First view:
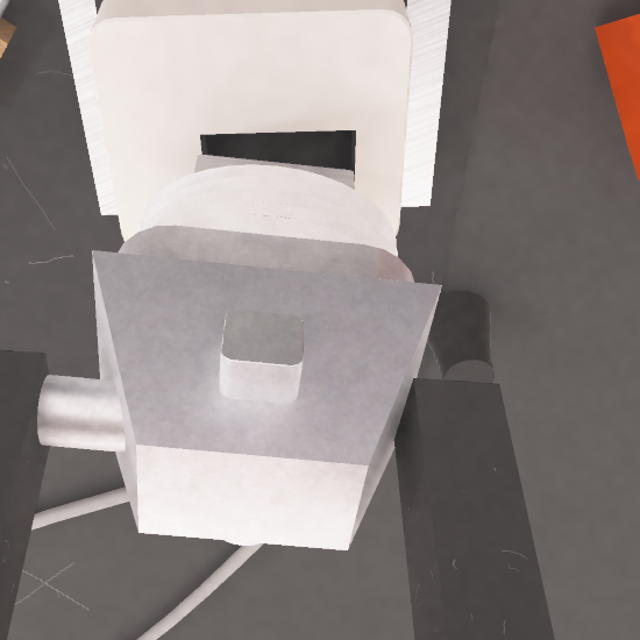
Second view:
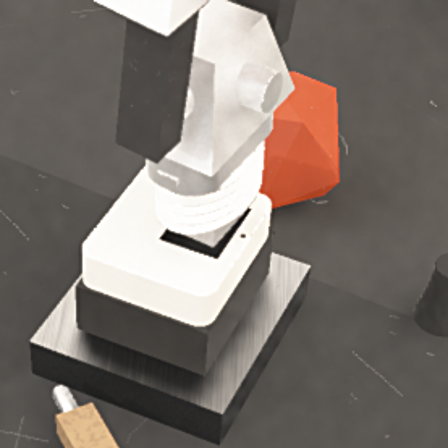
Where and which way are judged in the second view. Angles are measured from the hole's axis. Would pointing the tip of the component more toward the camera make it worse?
No
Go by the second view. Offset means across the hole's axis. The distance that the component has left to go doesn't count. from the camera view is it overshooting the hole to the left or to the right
to the right
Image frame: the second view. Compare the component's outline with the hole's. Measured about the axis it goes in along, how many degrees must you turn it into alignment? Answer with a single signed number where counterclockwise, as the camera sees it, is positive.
+7 degrees
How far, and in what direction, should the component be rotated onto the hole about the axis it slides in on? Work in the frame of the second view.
7 degrees counterclockwise
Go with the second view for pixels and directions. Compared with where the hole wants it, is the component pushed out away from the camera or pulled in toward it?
Pulled in
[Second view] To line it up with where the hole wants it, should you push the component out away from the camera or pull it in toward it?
Push out
